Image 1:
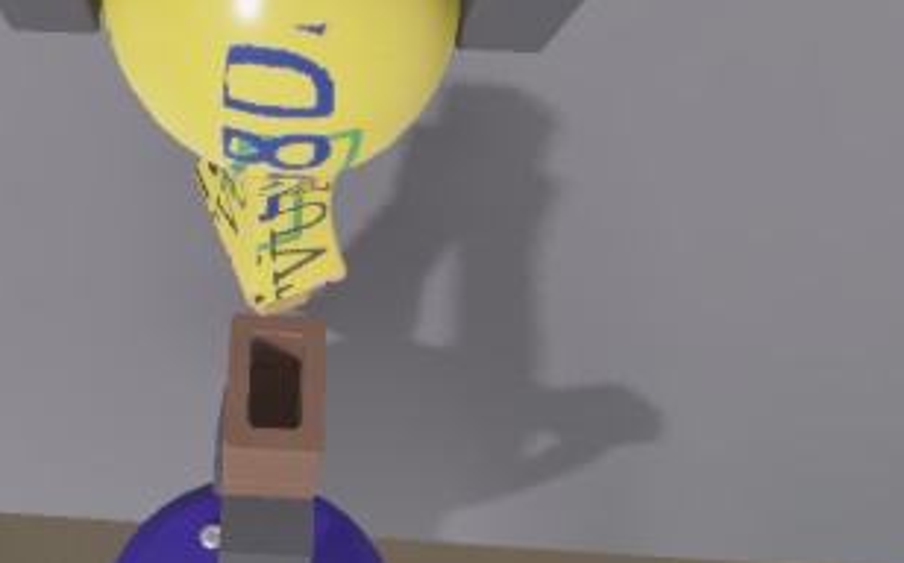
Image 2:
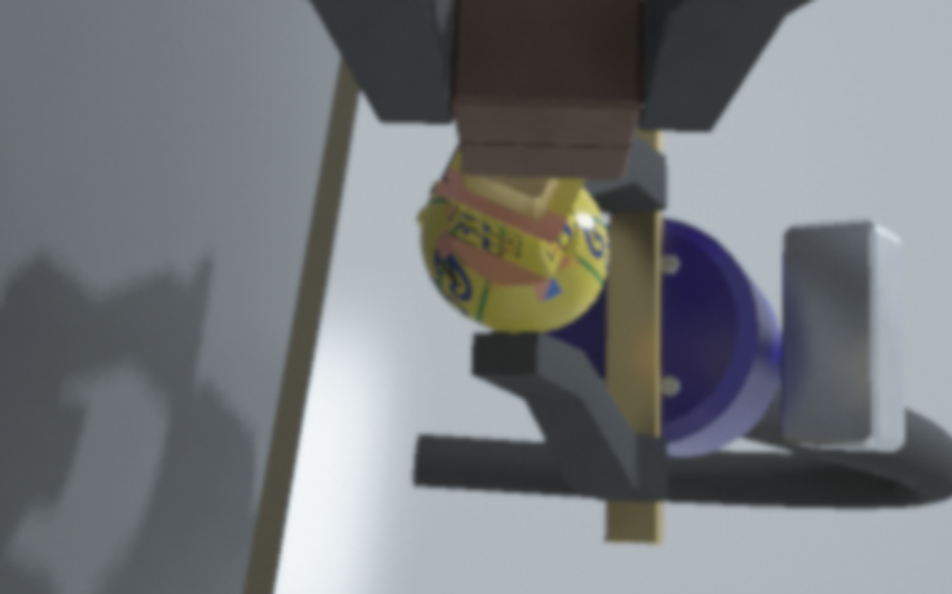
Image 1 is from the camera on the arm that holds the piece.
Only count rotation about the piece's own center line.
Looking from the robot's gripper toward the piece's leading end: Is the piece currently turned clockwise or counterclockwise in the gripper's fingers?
Counterclockwise
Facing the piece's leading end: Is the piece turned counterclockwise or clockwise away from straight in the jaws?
Clockwise
